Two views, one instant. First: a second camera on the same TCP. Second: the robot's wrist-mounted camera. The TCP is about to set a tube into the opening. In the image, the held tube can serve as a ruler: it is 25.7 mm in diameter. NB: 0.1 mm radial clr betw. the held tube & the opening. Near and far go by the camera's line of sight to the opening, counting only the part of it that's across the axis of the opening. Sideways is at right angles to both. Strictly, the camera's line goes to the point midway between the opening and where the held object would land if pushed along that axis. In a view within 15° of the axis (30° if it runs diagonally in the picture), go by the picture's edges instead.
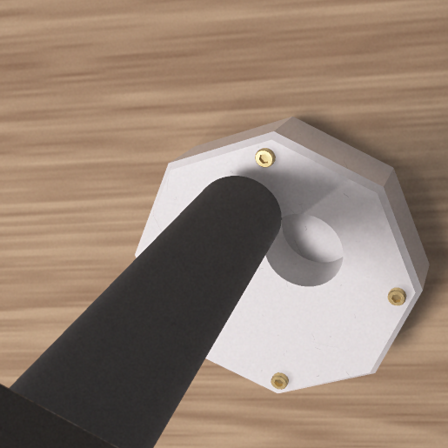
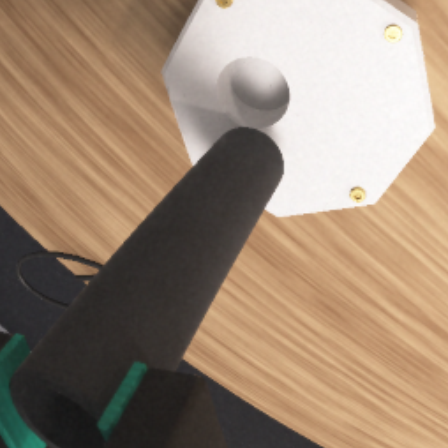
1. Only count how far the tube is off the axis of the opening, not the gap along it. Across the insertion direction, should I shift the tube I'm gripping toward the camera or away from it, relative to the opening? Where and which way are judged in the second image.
I should shift it toward the camera.
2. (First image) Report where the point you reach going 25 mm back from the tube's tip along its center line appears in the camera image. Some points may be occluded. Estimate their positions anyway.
(208, 255)
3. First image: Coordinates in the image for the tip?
(239, 215)
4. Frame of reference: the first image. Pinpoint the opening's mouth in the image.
(303, 250)
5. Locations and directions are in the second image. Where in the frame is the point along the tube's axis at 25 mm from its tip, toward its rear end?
(223, 195)
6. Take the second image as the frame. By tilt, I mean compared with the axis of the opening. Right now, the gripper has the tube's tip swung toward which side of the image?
Right
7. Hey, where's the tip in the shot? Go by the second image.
(248, 162)
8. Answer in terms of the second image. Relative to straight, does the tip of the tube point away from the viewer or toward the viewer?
away
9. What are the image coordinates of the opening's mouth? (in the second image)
(252, 93)
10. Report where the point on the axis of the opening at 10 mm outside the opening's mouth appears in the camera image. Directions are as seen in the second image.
(245, 105)
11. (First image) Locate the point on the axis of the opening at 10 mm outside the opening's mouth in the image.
(292, 266)
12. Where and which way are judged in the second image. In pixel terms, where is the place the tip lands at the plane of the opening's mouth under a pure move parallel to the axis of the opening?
(253, 152)
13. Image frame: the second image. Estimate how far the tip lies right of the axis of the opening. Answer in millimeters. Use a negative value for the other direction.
10
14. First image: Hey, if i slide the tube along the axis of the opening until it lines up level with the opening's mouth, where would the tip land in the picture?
(249, 205)
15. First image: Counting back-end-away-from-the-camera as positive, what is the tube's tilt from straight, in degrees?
-3.8 degrees
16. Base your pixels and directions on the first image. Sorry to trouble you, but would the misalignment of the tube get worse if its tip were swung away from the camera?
Yes
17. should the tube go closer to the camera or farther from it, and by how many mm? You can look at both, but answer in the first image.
farther from the camera, 1 mm
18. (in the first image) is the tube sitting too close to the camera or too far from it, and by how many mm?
too close to the camera, 1 mm
